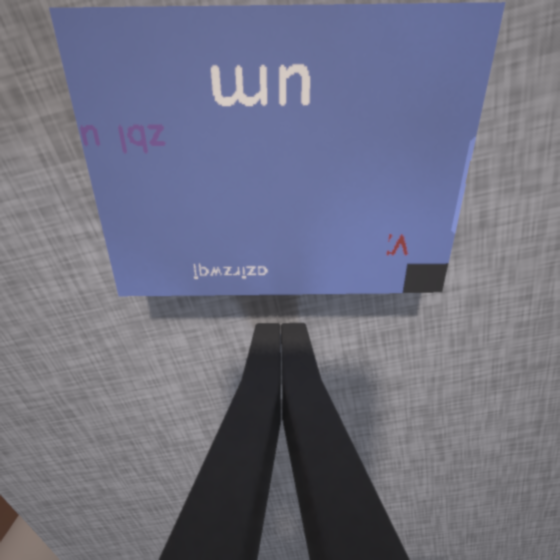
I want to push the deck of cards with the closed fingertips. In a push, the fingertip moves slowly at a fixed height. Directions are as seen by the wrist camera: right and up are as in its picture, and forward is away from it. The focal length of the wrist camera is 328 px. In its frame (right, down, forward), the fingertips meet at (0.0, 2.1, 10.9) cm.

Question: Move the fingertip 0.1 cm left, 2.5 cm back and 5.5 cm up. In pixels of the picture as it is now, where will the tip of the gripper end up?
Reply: (275, 148)

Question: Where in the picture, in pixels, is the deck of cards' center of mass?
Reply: (278, 170)

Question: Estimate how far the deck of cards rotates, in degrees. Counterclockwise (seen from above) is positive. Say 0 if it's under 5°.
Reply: 0
